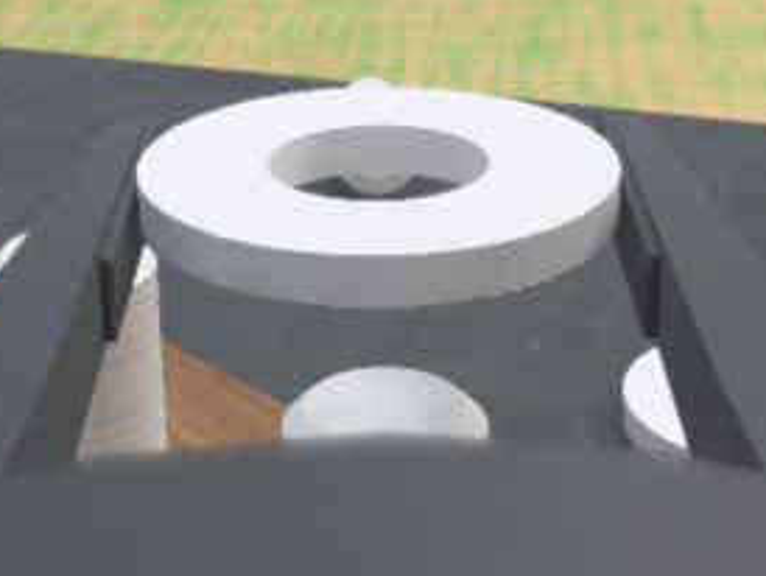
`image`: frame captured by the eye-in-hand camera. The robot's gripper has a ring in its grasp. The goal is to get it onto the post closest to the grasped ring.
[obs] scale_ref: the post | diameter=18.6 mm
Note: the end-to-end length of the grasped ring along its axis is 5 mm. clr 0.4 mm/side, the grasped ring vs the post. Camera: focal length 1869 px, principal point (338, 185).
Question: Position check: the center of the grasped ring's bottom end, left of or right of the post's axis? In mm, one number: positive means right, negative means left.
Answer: -0.4

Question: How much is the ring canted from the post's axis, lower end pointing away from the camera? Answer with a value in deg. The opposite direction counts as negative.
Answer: 0

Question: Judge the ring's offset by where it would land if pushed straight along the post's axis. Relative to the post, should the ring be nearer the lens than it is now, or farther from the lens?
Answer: Nearer

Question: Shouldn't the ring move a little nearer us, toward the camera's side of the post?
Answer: Yes
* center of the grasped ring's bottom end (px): (378, 211)
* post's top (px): (384, 403)
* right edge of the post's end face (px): (465, 403)
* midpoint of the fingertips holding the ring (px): (377, 148)
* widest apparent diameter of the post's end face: 161 px
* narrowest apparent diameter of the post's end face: 75 px
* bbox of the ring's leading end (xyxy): [140, 133, 617, 309]
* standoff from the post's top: 18.3 mm
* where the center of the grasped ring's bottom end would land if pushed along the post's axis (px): (380, 398)
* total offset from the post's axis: 1.0 mm
